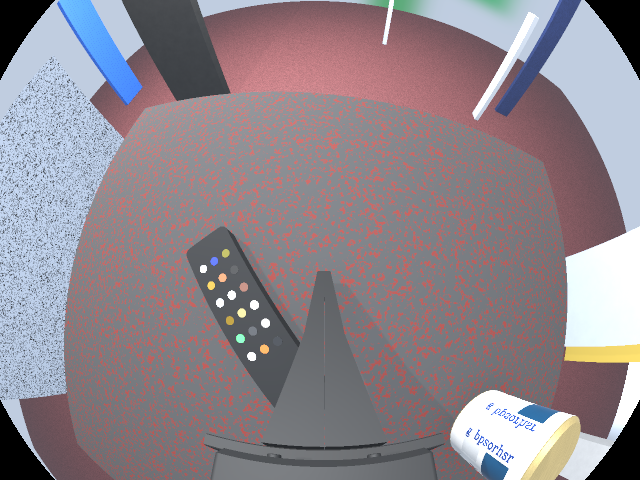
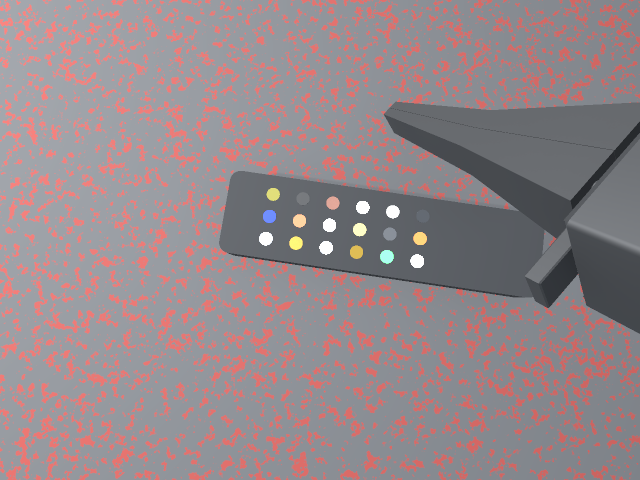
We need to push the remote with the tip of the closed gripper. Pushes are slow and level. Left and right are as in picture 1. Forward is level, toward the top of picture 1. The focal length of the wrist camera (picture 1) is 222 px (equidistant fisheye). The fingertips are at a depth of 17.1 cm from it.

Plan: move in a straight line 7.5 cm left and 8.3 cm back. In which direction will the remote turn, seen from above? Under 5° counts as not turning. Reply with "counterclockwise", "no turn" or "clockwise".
clockwise

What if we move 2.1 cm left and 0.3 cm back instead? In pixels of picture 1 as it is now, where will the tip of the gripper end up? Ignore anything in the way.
(296, 281)

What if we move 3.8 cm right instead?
(372, 276)
